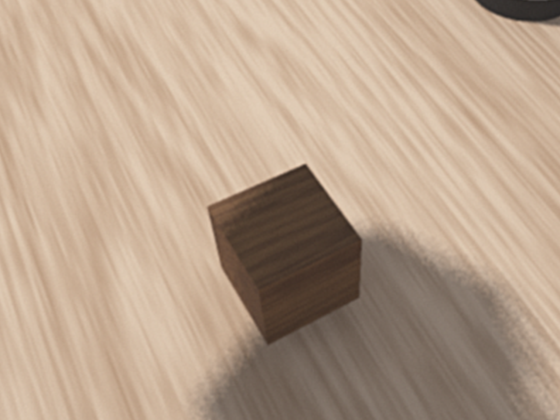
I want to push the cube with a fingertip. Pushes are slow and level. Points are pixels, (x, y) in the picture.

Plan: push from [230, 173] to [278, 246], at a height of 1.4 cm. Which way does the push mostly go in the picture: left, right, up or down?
down

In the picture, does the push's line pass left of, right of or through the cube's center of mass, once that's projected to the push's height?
Through it

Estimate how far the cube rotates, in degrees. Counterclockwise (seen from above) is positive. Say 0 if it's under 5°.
0
